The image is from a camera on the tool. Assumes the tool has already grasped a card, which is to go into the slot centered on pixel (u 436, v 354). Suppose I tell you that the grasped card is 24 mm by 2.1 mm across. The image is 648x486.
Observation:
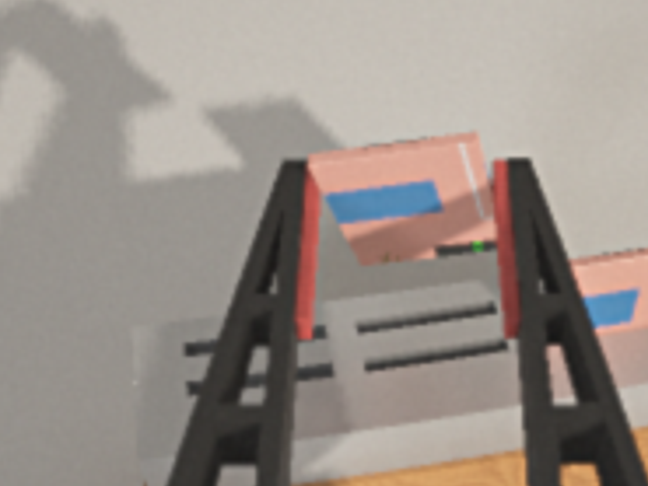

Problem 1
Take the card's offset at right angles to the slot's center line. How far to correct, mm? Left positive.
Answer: -1 mm

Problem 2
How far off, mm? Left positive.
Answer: 1 mm

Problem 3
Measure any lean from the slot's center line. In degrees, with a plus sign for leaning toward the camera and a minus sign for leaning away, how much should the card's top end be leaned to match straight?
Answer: -15°

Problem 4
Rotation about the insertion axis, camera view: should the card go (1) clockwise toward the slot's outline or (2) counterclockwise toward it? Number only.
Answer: 2

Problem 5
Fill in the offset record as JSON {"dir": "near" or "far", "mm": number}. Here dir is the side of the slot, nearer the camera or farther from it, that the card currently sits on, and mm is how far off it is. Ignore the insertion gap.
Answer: {"dir": "far", "mm": 8}

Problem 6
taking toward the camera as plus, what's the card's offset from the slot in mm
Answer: -8 mm

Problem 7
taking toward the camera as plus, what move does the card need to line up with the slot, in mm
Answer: +8 mm

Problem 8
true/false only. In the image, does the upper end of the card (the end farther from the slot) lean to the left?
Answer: true
